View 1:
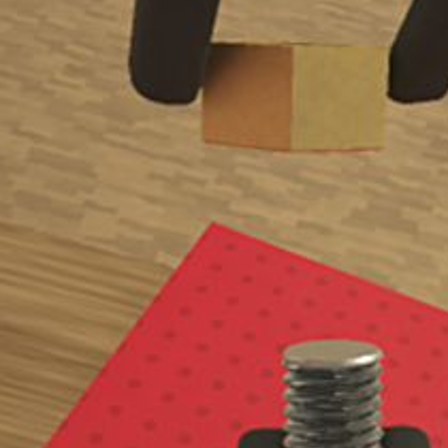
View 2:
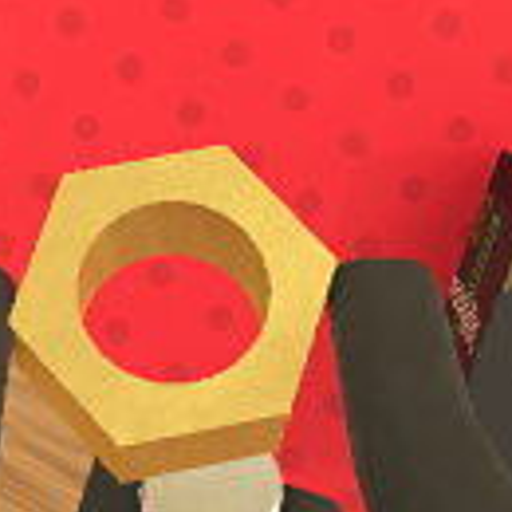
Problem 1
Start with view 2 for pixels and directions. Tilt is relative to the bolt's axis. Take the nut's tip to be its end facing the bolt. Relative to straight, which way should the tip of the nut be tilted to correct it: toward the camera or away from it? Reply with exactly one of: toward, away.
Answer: toward
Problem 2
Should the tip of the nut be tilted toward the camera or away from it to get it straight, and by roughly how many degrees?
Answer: Toward the camera, 6°
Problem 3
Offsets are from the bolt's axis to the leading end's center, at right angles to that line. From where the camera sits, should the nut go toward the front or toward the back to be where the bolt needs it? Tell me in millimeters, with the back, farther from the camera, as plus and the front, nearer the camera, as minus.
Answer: -2.6 mm
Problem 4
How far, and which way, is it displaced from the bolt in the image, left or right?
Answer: 3.2 mm left
